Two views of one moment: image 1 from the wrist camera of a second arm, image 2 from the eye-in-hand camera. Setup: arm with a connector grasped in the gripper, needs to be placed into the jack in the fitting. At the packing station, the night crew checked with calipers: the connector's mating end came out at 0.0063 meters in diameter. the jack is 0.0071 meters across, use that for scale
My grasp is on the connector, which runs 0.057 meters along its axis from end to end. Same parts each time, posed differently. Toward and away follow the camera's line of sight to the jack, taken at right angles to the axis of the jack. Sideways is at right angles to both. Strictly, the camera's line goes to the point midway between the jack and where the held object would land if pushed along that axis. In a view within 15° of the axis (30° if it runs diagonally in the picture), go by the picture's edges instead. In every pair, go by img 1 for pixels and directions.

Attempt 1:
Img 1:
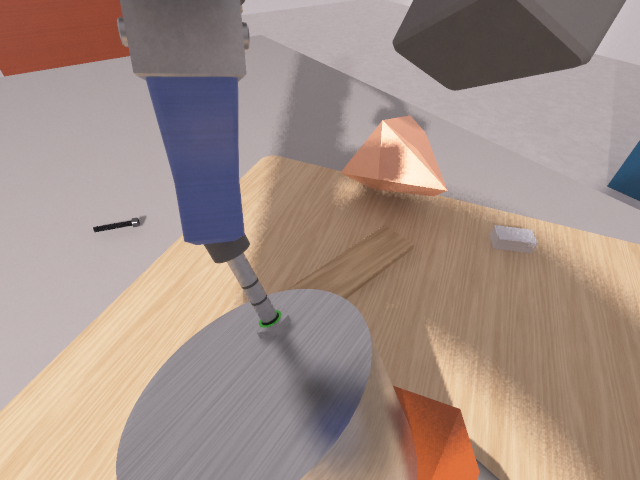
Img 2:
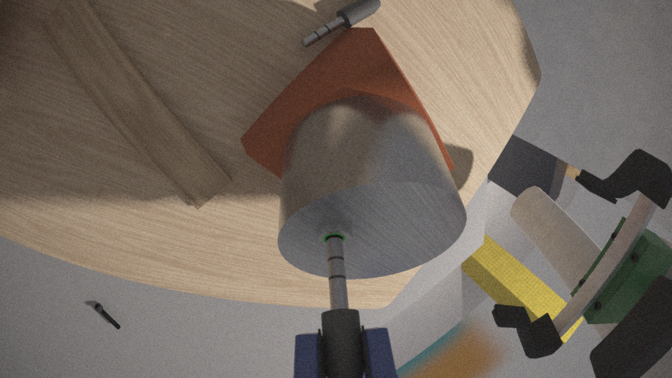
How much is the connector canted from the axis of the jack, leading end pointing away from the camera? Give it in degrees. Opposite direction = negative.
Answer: 0.0
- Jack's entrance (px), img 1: [270, 318]

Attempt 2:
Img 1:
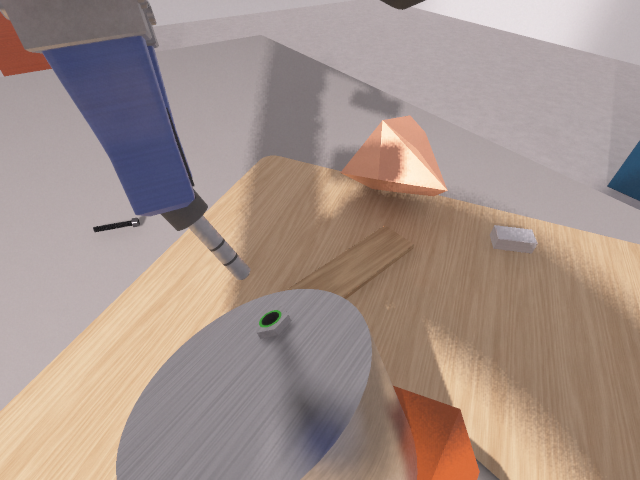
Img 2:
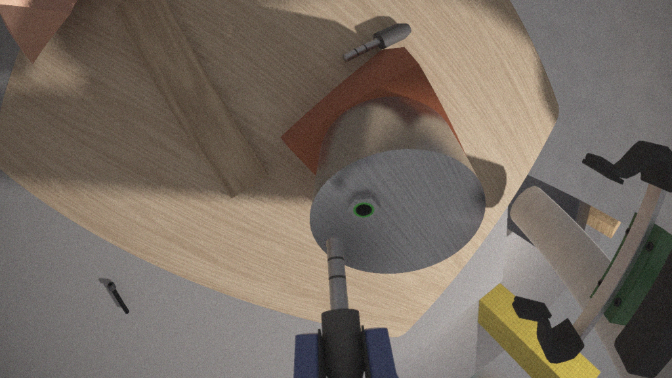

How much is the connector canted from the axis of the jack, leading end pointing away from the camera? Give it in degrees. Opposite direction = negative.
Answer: 4.8
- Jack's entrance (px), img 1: [270, 318]
